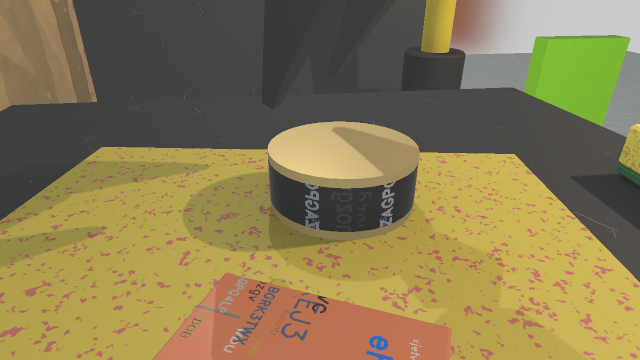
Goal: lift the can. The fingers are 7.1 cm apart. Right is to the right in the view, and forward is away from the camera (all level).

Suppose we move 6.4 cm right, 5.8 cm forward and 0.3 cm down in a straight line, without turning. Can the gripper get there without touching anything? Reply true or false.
true
